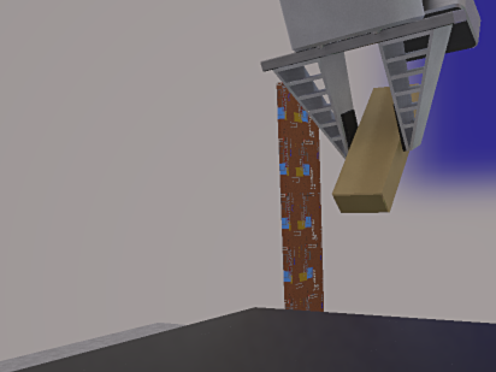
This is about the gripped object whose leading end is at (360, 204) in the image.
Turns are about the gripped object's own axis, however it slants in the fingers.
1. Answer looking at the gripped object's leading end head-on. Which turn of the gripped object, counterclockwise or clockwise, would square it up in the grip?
counterclockwise
